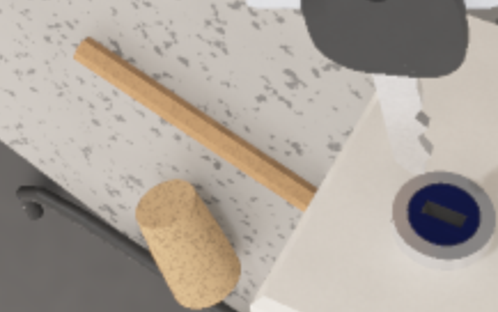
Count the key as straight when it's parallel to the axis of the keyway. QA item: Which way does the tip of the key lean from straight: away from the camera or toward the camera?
The tip leans 3.8° away from the camera.
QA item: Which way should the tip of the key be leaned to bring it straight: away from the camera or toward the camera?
The tip should be leaned 3.8° toward the camera.
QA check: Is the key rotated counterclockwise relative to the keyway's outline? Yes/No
Yes
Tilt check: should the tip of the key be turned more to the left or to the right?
left
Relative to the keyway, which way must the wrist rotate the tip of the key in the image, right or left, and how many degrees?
Left, 11.0 degrees
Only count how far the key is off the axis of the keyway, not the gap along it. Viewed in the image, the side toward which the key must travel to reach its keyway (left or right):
Right
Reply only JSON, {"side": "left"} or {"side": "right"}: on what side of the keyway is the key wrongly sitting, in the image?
{"side": "left"}
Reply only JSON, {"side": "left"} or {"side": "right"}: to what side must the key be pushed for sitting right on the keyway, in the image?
{"side": "right"}
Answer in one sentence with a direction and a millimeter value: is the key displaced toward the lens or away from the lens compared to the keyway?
It is displaced 3 mm toward the lens.
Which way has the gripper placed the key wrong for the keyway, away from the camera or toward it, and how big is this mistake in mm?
Toward the camera, 3 mm.
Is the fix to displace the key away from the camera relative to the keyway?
Yes
